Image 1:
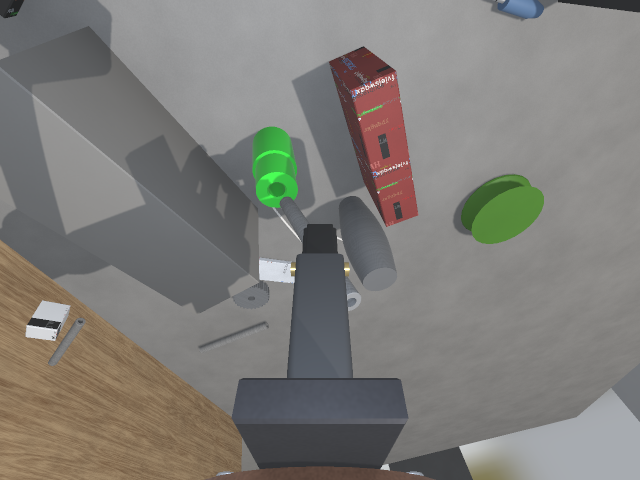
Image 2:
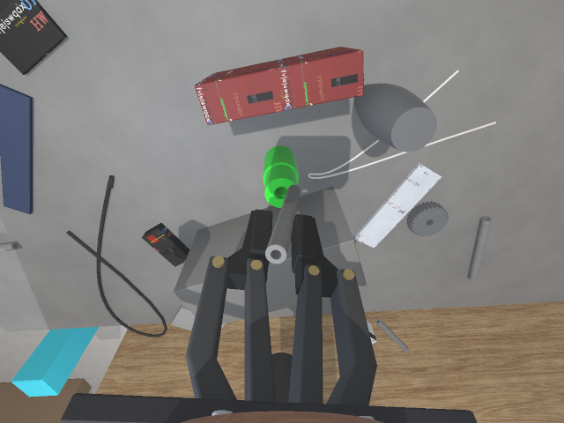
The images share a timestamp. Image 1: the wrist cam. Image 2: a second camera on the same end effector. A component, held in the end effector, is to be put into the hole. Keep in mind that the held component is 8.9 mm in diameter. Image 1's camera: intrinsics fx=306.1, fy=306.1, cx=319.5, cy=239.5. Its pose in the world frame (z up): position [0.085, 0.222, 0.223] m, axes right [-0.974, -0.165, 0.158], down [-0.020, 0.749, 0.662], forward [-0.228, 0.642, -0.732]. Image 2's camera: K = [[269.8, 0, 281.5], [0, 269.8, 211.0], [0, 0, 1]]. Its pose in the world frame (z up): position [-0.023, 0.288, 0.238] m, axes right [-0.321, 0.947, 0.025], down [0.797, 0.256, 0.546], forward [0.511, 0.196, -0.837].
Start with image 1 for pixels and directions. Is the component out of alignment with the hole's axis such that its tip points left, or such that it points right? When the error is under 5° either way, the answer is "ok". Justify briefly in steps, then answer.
Tip at [286, 203]
50 mm back along its center line: [312, 243]
If it were straight, that would be at [294, 260]
The difference has a component of 19.7 px right
At about 2.01 px/mm, that's 19.7 / 2.01 = 9.8 mm
Its rear end leans asin(9.8 / 50) = 11° that way, so its tip points left
So: Left
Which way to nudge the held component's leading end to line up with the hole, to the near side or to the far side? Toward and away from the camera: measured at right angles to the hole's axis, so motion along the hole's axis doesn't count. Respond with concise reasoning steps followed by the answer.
Image 1: tip at [286, 203], hole at [277, 190]
Image 2: tip at [293, 190], hole at [281, 193]
Let g be the gap along the axis, d the offset away from image 1's camera, and s the offset to the right in image 1
s ≈ 4.9 mm
In image 1 it looks 8.2 mm out along the axis: 0.54 g + 0.84 d - 0.02 s = 8.2
In image 2 it looks 9.1 mm across the axis (right is positive): 0.98 d + 0.18 s = 9.1
Solving: g = 2.3 mm, d = 8.4 mm
So: Near side
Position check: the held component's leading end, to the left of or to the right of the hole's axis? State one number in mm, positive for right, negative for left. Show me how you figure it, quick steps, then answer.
Tip at [286, 203], hole at [277, 190]
Gap along the axis ≈ 2.4 mm
Pushed straight in, it lands at [286, 201]
Its miss has a component of 8.0 px right
Scale that way ≈ 1.63 px/mm
Offset = 8.0 / 1.63 = 4.9 mm
So: +4.9
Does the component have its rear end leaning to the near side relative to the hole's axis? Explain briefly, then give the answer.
Tip at [286, 203]
50 mm back along its center line: [312, 243]
If it were straight, that would be at [294, 260]
The difference has a component of 12.4 px to the near side
At about 1.44 px/mm, that's 12.4 / 1.44 = 8.6 mm
Its rear end leans asin(8.6 / 50) = 10° that way, so its tip points to the far side
So: Yes
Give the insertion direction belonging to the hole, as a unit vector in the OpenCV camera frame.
[-0.16, -0.66, 0.73]
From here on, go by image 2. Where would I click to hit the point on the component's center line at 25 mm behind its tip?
[290, 201]
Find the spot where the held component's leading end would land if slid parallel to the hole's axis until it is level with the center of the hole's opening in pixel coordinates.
[293, 189]
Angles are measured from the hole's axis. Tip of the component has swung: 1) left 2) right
2
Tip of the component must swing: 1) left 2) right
1
